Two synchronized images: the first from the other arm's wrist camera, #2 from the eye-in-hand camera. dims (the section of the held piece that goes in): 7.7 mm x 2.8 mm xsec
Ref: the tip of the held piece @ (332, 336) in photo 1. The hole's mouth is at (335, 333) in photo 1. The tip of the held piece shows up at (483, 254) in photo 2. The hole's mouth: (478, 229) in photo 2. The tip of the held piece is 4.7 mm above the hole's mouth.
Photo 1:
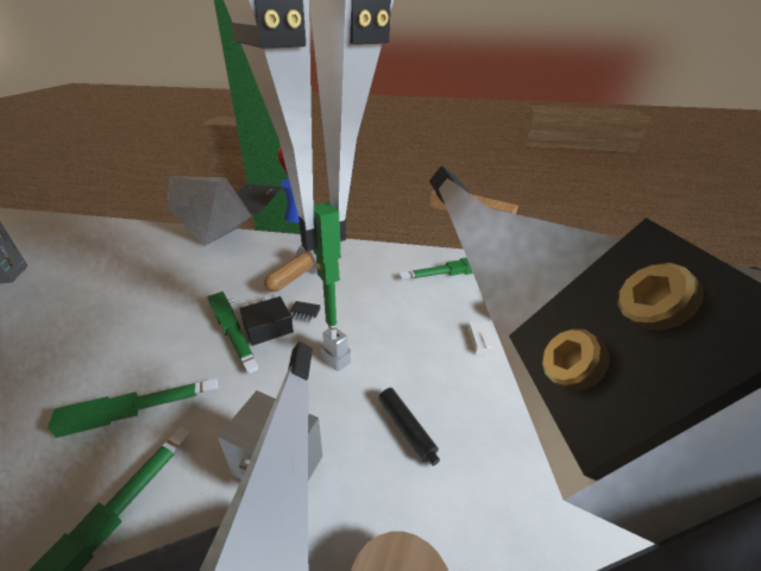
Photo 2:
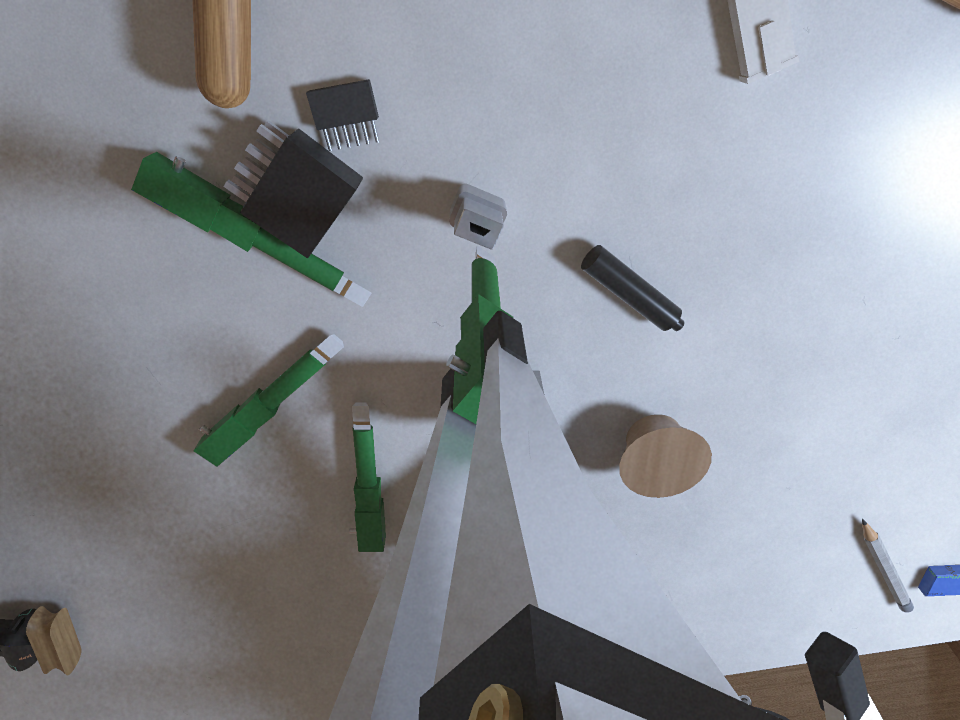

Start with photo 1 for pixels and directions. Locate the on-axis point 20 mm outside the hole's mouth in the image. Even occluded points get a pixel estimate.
(333, 311)
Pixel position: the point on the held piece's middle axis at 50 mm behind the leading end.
(328, 274)
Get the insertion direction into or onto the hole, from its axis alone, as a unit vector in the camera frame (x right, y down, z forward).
[-0.01, 0.81, 0.59]
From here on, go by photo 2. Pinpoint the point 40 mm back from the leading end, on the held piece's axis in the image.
(486, 304)
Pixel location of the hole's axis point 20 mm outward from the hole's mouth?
(479, 250)
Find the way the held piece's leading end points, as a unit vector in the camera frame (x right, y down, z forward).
[-0.01, -0.52, 0.85]
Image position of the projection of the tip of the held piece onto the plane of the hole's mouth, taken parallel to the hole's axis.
(483, 249)
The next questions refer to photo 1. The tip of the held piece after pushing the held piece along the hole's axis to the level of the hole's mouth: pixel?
(332, 341)
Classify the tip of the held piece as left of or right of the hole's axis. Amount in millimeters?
Left, 2.0 mm
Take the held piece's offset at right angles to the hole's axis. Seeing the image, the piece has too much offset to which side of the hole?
The left
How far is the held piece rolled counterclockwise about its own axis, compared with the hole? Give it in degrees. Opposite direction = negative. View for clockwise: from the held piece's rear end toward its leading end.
-13
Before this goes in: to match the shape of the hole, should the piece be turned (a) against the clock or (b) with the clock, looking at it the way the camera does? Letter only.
a
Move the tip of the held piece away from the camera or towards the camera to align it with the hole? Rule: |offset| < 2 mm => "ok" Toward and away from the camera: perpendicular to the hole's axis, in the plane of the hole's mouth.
Away
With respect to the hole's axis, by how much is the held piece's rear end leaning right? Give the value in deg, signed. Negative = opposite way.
0
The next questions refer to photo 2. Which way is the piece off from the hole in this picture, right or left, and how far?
Right, 1.2 mm
